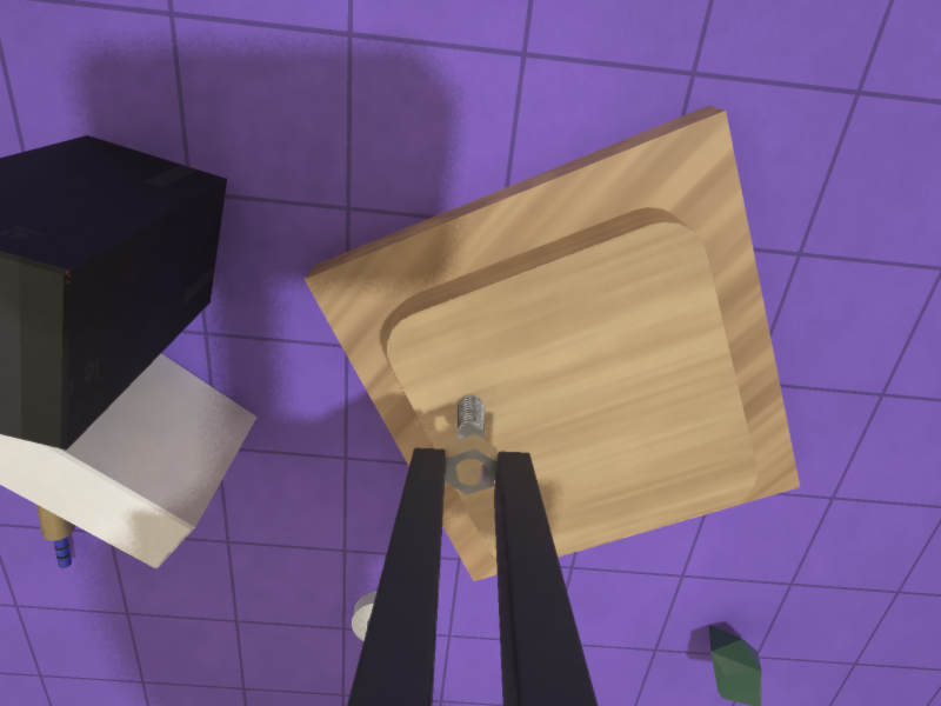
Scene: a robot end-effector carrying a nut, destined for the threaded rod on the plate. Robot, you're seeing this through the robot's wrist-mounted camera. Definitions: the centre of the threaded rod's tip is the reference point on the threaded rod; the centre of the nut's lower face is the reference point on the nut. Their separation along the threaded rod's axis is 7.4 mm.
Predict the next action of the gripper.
It's lined up and straight, so slide it straight on.
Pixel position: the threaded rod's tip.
x=470, y=434
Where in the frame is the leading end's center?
x=470, y=455
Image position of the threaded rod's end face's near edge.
x=470, y=422
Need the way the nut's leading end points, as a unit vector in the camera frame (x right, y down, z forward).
[0.00, -0.46, 0.89]
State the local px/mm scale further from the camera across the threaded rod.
4.0
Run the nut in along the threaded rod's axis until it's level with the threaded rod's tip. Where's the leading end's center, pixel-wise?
x=470, y=434
